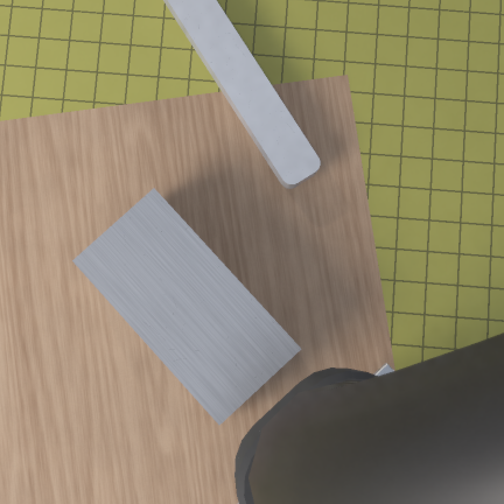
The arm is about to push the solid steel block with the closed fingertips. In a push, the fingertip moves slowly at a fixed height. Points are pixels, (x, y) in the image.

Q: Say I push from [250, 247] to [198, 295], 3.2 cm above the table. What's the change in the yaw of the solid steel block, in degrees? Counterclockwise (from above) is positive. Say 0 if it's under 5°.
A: 0
